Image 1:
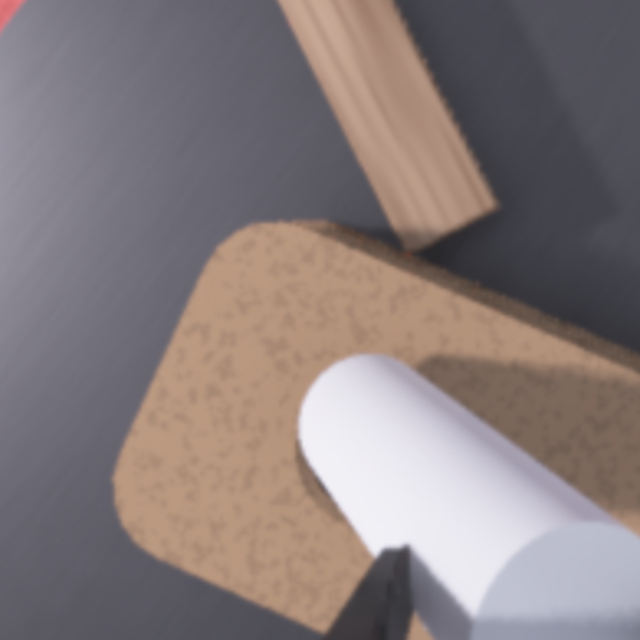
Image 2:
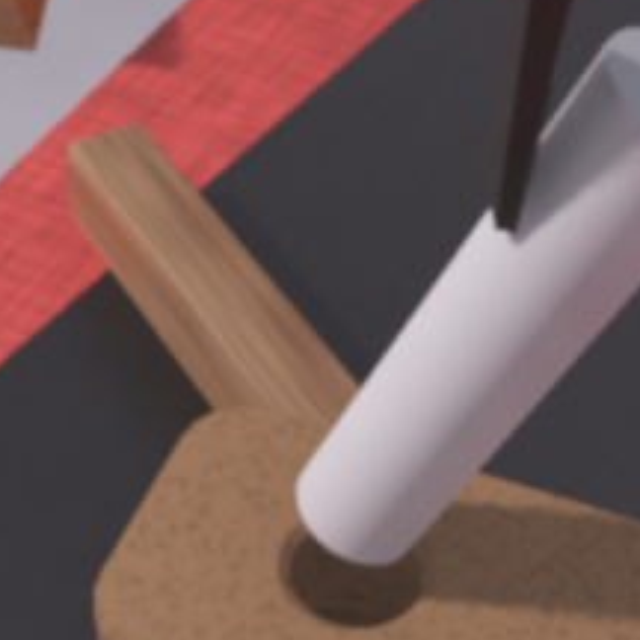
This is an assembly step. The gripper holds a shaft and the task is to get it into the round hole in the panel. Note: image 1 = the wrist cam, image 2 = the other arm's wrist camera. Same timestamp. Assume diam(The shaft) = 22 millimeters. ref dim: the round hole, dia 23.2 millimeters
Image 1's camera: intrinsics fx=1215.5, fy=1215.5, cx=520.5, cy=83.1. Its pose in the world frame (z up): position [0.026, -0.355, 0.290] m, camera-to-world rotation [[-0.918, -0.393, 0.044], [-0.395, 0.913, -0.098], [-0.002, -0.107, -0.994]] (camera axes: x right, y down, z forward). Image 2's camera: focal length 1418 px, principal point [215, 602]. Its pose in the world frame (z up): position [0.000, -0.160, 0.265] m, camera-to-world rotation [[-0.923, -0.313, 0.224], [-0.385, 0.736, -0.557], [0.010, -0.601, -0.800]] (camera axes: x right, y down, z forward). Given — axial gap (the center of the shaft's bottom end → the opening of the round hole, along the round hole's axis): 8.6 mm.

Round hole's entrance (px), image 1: [374, 448]
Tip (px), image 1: [366, 421]
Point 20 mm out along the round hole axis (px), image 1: [358, 473]
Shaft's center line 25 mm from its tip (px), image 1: [405, 461]
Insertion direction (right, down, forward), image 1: [0.00, 0.11, 0.99]
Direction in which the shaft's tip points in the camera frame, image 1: [-0.35, 0.03, 0.94]
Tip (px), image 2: [356, 509]
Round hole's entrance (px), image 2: [356, 568]
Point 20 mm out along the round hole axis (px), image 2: [368, 491]
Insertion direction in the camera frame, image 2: [-0.01, 0.60, 0.80]
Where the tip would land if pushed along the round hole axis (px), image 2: [352, 541]
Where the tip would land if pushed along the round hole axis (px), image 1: [372, 412]
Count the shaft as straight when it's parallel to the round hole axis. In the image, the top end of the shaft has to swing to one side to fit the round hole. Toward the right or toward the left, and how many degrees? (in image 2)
Toward the left, 21°
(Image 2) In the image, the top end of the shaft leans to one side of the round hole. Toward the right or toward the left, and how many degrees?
Toward the right, 21°
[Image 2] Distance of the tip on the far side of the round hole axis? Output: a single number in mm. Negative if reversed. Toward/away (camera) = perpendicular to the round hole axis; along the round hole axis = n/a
5.8
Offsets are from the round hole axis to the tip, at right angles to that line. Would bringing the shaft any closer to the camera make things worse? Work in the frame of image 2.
No
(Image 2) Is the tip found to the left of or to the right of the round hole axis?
Left
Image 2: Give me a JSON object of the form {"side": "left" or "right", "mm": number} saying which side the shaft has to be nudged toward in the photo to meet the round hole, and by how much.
{"side": "right", "mm": 1.4}
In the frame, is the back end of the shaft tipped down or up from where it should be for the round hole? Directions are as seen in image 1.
down
